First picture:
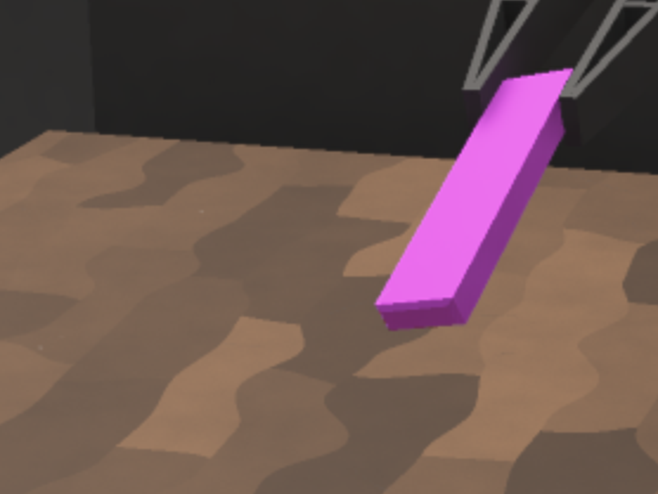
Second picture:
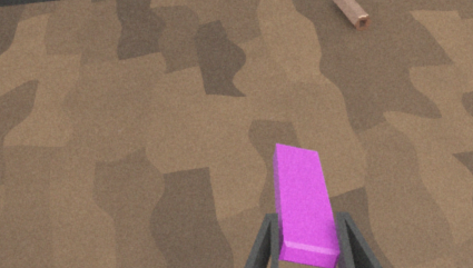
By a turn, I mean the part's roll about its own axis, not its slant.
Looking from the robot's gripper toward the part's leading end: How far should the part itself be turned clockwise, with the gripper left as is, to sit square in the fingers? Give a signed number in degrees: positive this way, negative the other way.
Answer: -14
